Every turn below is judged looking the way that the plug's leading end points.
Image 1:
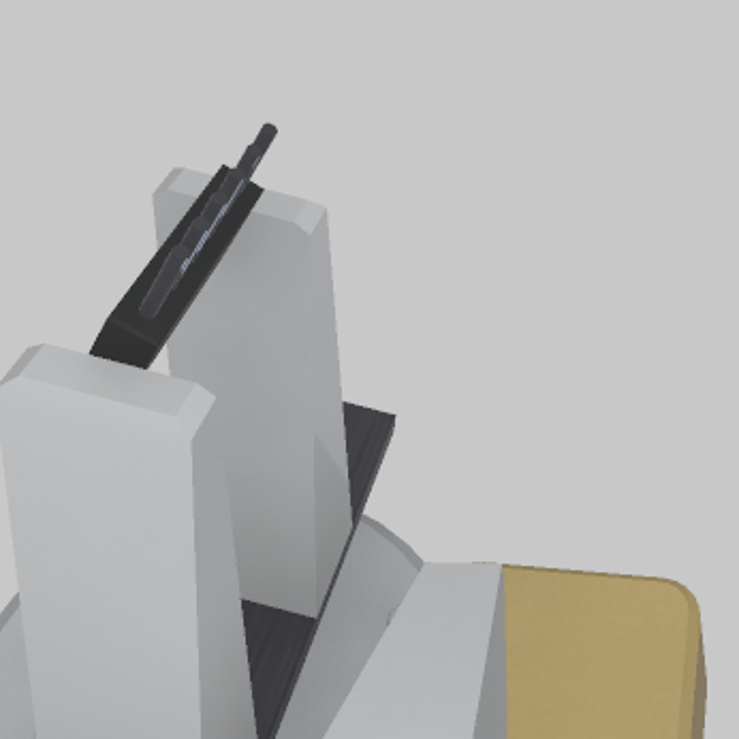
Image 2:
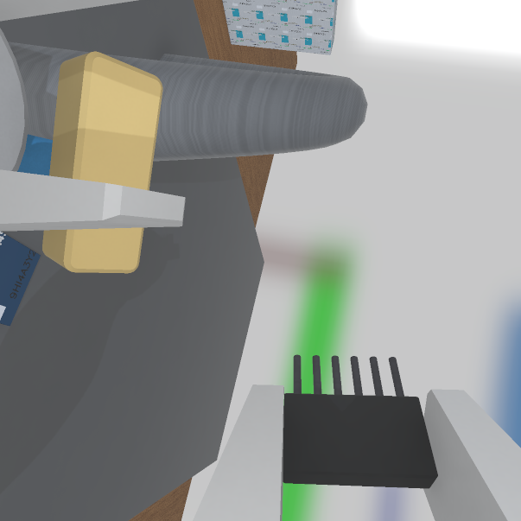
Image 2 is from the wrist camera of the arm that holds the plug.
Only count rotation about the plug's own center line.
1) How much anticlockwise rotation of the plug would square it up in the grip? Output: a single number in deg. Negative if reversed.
0
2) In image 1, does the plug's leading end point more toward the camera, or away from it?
Toward
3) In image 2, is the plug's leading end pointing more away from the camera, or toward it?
Away
